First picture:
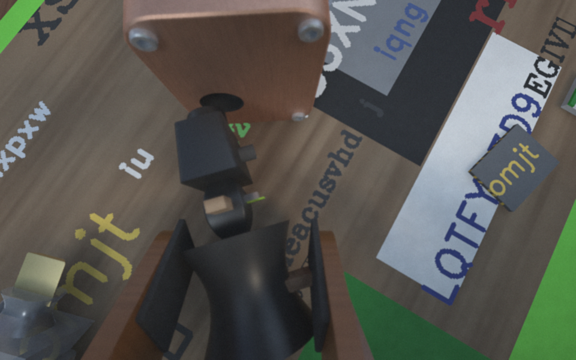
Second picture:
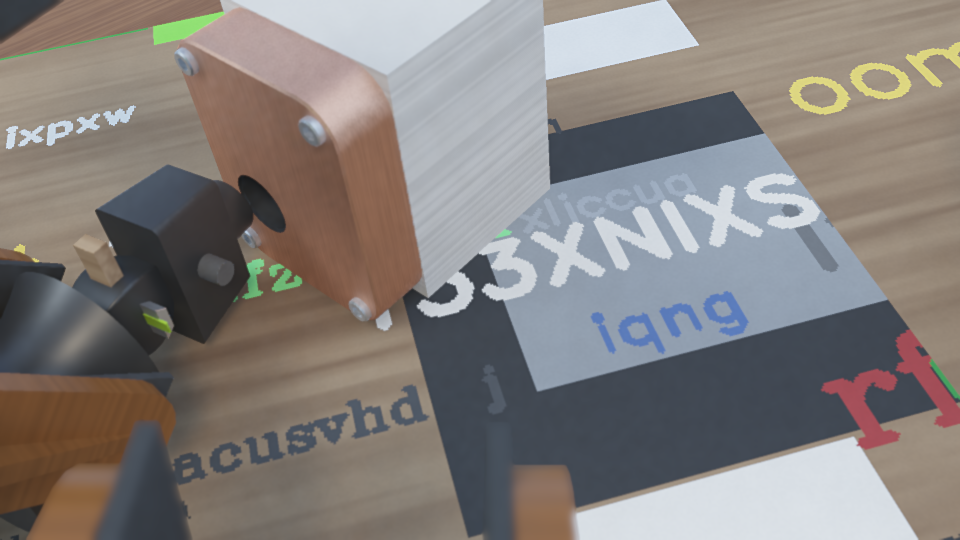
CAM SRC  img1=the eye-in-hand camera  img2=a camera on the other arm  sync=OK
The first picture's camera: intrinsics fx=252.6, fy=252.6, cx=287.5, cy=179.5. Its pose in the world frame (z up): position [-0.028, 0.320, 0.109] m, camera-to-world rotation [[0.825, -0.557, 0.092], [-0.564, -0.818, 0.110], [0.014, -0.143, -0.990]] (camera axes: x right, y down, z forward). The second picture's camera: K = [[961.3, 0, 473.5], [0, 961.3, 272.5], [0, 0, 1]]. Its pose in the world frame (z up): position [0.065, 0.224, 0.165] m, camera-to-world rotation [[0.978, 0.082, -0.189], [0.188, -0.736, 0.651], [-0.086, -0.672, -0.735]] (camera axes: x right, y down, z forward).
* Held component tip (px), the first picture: (206, 115)
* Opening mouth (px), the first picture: (222, 103)
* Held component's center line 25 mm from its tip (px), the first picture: (223, 181)
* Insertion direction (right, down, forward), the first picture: [-0.07, -0.99, 0.14]
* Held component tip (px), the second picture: (230, 202)
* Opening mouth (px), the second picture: (261, 204)
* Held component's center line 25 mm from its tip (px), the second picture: (155, 277)
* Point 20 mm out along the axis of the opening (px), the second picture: (190, 256)
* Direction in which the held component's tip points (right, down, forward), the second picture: [0.48, -0.66, 0.57]
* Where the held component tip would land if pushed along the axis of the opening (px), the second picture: (244, 192)
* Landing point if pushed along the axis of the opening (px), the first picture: (205, 103)

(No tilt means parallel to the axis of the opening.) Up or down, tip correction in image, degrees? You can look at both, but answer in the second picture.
Down 8°

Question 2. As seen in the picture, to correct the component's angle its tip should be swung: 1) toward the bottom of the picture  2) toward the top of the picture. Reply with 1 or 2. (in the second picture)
1

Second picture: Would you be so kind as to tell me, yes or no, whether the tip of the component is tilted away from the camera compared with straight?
Yes

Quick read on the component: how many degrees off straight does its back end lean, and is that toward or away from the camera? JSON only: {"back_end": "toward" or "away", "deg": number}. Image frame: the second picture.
{"back_end": "toward", "deg": 9}

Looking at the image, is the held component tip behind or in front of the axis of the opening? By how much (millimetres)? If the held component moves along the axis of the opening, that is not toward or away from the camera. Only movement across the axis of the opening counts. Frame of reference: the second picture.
4 mm behind

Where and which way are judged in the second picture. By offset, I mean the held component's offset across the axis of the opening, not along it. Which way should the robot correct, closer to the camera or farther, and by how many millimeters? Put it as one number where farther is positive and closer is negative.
-4 mm

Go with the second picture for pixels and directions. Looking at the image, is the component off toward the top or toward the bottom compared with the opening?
It's off toward the top of the image.

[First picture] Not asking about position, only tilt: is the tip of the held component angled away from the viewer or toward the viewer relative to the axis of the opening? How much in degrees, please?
4° away

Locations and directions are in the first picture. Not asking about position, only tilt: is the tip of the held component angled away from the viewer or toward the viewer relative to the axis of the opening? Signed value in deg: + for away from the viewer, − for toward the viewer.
4
